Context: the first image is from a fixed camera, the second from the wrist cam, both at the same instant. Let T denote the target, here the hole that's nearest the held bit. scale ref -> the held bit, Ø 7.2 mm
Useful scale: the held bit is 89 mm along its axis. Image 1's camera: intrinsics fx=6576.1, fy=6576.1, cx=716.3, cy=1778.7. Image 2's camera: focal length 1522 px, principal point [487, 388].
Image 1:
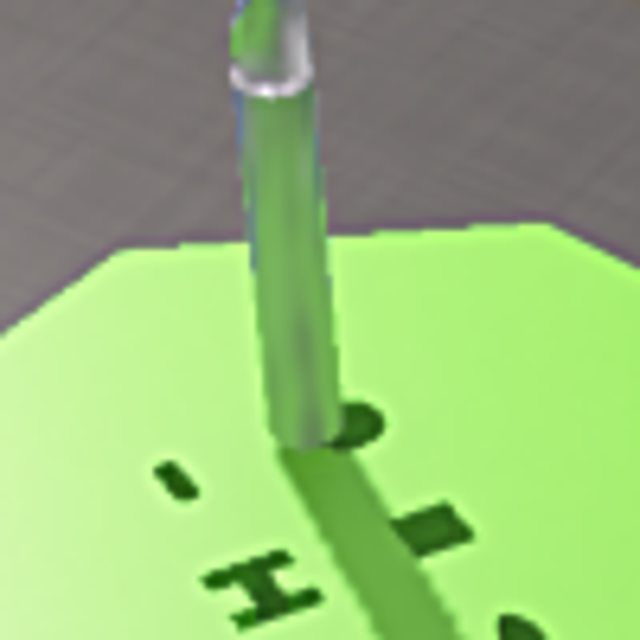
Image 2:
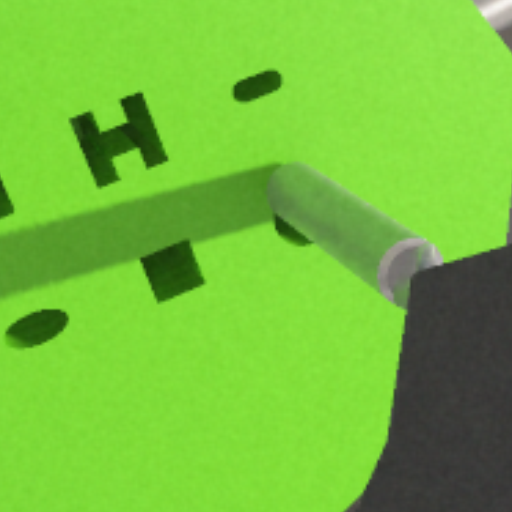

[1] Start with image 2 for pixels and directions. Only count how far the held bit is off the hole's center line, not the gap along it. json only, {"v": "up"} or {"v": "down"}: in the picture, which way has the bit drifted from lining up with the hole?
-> {"v": "up"}

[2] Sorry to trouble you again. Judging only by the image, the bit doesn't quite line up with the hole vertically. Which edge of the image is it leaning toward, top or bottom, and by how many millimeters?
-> Top, 3.9 mm

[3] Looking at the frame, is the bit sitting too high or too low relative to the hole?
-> Too high

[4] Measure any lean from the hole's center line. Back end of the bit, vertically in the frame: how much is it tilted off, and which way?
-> 2°, up

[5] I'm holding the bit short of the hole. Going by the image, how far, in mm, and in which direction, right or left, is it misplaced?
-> 1.5 mm, left

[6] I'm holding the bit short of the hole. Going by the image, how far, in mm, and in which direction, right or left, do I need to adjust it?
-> 1.5 mm, right
